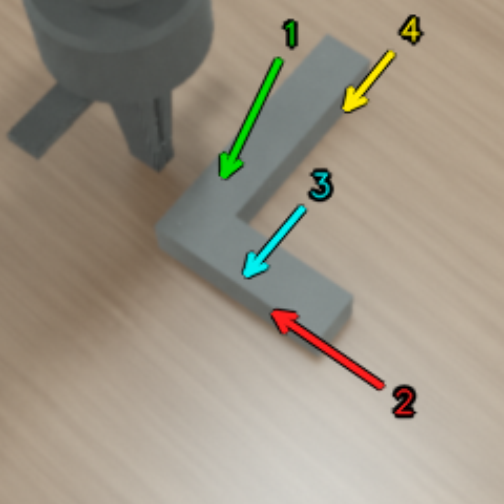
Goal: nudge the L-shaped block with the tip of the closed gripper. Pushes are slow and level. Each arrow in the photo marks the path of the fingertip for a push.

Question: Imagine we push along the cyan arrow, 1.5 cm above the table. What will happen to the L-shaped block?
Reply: It slides, and turns clockwise by about 5° (seen from above).
